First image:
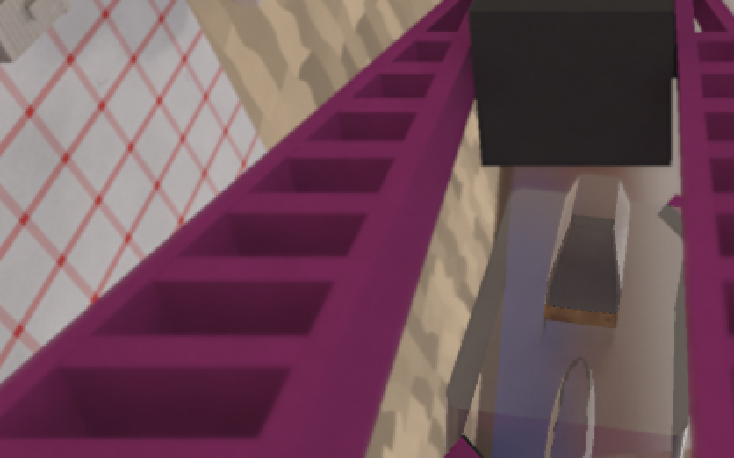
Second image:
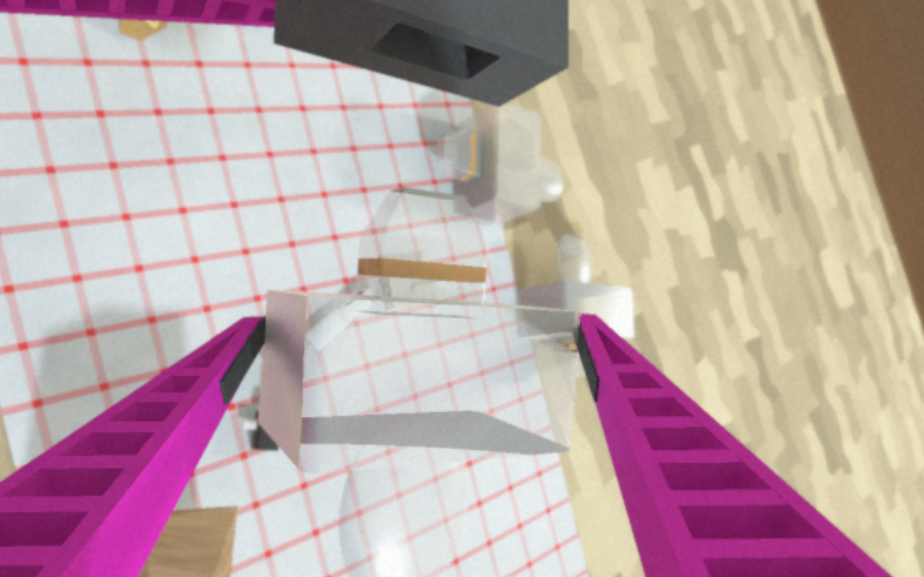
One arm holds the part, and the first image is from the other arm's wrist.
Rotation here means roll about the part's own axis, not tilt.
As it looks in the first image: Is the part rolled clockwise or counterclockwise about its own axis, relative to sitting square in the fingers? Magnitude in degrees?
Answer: 29 deg counterclockwise
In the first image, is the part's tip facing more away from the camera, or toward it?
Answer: Toward
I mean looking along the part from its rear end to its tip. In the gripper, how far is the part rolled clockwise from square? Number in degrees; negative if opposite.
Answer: 29
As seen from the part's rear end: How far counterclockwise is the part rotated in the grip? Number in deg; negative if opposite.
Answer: -29
